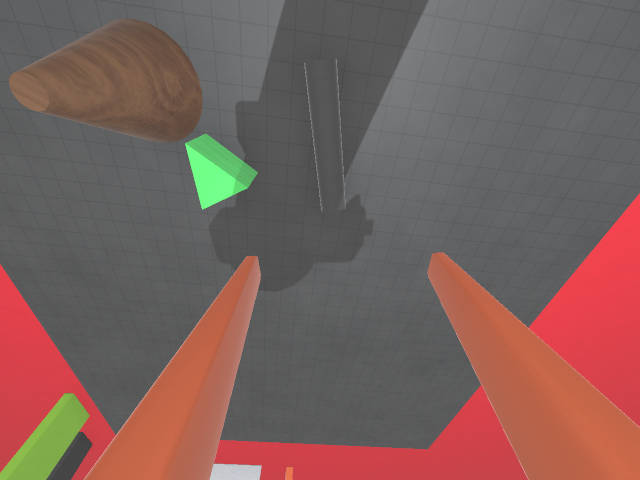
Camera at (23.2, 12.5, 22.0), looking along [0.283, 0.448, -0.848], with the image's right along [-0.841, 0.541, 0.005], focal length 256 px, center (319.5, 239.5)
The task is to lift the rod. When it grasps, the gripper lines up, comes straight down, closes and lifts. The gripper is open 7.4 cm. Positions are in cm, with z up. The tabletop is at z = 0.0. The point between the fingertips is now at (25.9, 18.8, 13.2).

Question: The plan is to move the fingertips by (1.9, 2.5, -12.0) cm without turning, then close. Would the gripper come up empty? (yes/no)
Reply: no

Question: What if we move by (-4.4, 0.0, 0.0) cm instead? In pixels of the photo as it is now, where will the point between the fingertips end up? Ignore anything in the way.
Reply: (442, 215)

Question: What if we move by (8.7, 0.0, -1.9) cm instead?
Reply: (214, 308)

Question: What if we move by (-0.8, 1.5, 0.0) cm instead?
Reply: (376, 278)

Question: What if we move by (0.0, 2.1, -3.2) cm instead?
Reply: (358, 255)
